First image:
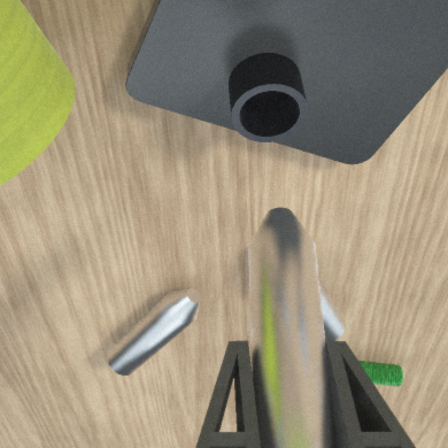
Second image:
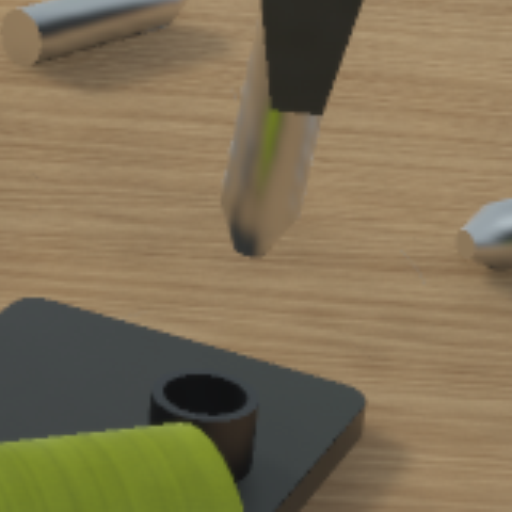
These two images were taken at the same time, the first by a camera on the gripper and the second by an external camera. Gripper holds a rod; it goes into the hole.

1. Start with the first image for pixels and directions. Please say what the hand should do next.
Swing the rod's back end 4° right and 5° to the near side, pivoting on its tip. Shift the rod 1.0 mm right and 4.2 mm to the near side. Then slide it straight in.
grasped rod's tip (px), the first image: (279,215)
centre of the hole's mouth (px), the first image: (269,114)
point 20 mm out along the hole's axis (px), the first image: (280,185)
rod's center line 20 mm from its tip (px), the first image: (286,314)
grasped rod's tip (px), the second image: (250,248)
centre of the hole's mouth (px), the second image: (205,394)
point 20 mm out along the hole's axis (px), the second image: (218,268)
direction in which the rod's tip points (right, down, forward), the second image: [-0.18, 0.94, 0.30]
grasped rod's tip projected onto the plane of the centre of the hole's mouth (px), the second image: (234,397)
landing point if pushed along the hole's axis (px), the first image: (267,130)
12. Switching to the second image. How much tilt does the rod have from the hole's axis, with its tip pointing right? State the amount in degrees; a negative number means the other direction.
-6
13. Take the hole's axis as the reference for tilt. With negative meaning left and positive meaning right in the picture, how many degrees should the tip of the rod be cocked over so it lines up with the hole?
6°
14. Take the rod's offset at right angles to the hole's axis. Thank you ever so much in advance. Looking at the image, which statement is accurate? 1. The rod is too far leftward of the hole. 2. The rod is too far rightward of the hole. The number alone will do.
2
